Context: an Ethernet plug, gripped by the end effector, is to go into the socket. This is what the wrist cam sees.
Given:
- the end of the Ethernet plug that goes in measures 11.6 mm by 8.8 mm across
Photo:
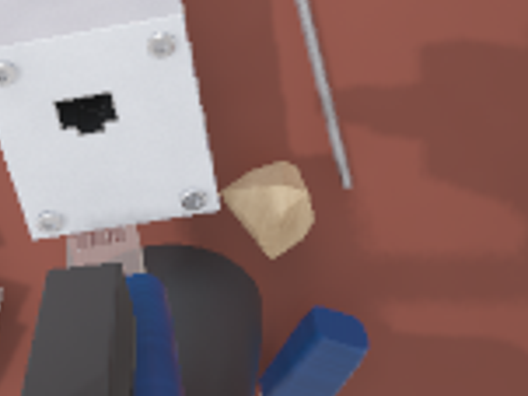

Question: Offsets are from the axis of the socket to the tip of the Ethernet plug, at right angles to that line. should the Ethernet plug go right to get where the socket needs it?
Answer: no
